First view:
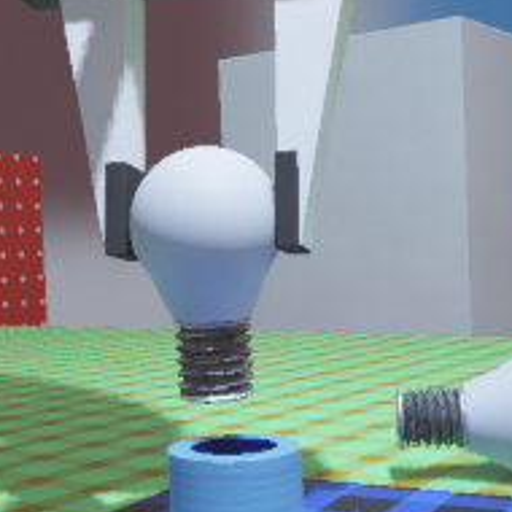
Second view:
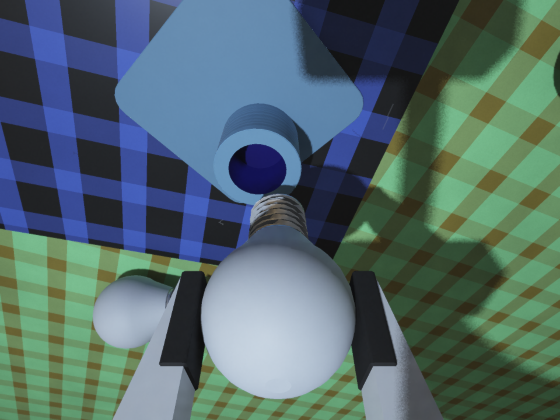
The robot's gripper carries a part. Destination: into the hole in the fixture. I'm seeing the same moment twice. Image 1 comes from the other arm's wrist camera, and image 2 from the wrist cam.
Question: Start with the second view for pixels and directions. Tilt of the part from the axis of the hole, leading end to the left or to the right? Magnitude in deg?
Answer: 0.3 degrees right

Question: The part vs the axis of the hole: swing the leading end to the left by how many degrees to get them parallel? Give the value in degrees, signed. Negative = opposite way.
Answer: 0.3

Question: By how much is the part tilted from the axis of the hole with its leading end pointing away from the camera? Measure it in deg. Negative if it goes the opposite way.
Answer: 3.8

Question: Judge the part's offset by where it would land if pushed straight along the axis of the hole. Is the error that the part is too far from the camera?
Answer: Yes

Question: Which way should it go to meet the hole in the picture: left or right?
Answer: Left

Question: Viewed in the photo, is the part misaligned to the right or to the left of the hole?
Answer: Right
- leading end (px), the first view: (216, 395)
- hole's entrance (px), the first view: (233, 446)
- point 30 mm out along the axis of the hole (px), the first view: (229, 349)
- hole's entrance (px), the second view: (257, 170)
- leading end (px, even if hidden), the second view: (278, 215)
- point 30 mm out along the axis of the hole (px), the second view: (254, 208)
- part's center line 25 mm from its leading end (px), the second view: (278, 250)
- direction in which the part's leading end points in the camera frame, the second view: [0.00, -0.54, 0.84]
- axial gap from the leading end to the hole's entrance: 13 mm
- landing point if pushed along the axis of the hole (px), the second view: (278, 199)
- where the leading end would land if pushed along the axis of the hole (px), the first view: (218, 435)
